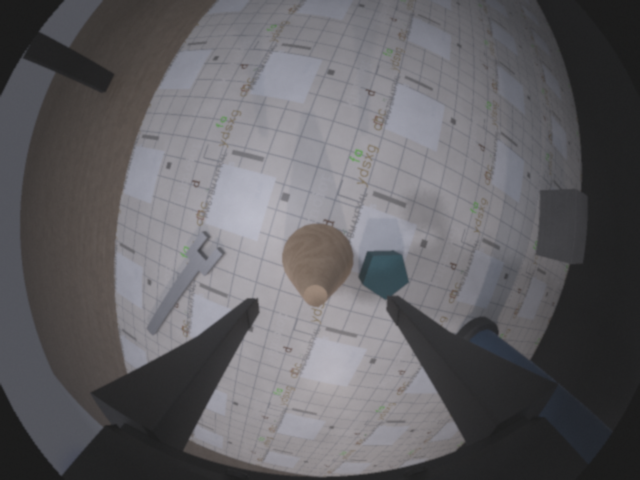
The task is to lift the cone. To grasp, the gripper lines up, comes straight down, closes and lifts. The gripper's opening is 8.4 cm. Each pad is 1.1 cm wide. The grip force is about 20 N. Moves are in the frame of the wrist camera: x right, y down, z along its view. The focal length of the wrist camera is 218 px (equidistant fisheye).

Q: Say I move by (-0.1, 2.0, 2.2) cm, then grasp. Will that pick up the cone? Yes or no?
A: No
